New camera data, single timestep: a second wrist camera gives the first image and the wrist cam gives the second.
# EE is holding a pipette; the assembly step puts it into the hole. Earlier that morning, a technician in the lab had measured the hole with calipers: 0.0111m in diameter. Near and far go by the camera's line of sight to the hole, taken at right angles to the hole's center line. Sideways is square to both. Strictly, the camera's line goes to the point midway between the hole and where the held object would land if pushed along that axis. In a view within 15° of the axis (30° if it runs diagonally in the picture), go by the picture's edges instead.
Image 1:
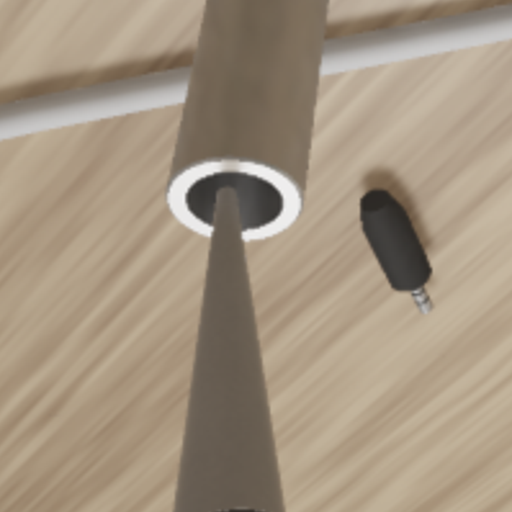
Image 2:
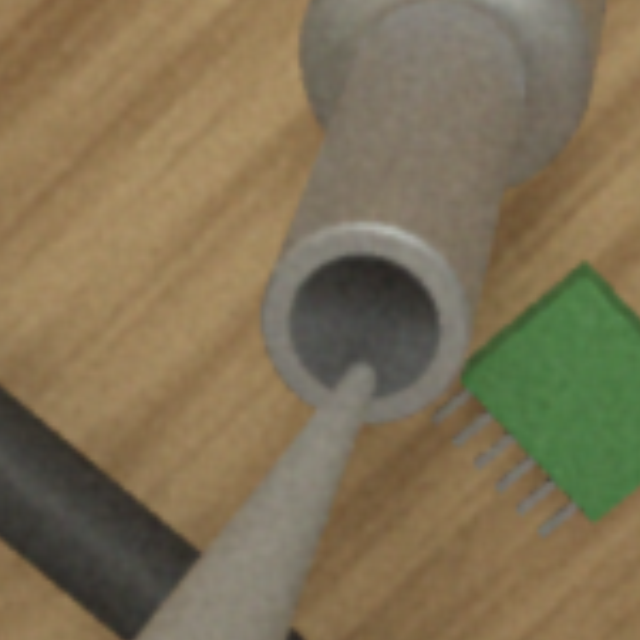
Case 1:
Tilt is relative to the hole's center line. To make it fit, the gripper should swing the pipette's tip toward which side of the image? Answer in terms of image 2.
Left
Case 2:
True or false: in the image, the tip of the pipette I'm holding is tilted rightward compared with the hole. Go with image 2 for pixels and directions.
True
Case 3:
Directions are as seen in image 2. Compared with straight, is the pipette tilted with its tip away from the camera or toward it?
It's tilted with its tip toward the camera.
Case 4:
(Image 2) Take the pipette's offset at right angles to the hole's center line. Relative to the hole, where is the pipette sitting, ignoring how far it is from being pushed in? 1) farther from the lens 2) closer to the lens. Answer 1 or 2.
1
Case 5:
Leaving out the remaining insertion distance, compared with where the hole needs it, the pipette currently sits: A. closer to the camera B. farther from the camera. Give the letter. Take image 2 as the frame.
B
